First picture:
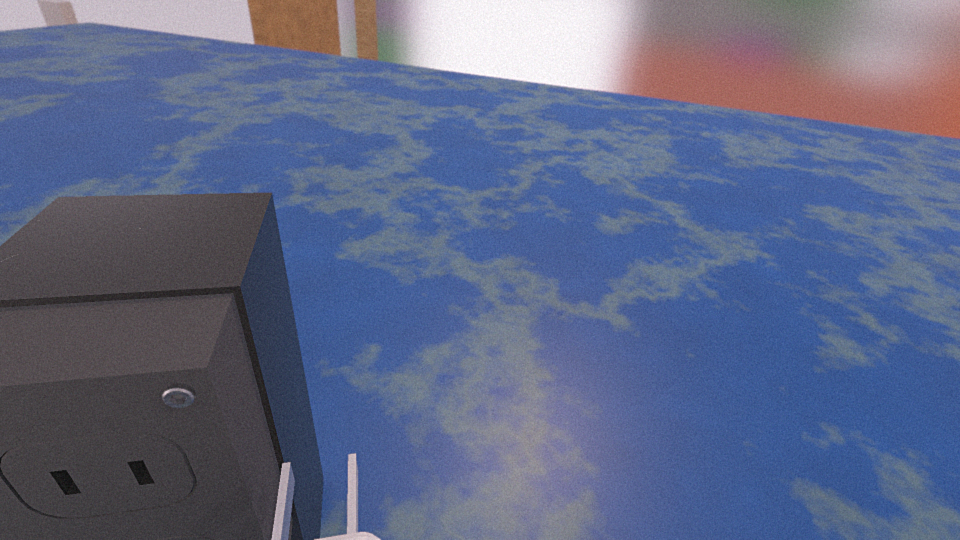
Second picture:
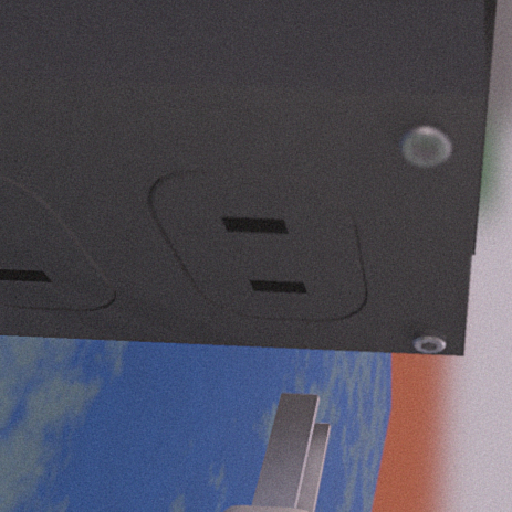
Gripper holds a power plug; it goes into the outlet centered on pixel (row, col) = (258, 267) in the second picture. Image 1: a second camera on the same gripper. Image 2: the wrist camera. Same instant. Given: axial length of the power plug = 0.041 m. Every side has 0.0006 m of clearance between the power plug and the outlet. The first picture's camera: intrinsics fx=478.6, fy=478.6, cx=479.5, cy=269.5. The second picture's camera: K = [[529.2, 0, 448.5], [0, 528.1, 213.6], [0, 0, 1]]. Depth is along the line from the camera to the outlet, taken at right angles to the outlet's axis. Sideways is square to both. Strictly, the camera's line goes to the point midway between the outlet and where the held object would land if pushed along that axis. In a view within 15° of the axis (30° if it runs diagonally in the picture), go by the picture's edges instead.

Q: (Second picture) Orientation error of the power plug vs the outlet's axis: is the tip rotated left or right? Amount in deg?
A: 0.0°

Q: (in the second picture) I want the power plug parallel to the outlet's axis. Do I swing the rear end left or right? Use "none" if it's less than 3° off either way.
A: none

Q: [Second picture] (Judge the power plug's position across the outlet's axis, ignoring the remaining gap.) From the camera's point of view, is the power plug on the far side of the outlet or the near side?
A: The far side

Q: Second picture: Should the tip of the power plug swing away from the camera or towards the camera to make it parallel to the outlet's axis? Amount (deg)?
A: 0.0°

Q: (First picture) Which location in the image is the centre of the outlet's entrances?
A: (104, 477)

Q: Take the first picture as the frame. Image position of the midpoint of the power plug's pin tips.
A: (321, 466)

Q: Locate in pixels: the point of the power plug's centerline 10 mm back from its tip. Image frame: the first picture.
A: (318, 512)

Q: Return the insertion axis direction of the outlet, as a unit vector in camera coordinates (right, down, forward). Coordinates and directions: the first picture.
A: [-0.21, -0.55, 0.81]

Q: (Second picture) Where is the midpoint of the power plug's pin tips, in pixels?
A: (307, 409)

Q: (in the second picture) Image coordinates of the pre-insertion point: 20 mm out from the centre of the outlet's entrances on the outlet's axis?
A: (214, 412)

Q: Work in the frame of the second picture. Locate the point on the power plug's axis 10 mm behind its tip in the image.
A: (294, 467)

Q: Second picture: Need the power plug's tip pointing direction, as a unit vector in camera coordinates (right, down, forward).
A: [0.04, -0.73, 0.68]

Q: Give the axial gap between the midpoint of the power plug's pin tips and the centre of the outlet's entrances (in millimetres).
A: 3

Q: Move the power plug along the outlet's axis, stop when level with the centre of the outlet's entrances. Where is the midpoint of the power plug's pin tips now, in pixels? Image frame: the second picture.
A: (311, 392)

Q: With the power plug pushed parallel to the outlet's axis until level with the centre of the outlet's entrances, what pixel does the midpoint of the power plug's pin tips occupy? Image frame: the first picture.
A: (322, 453)
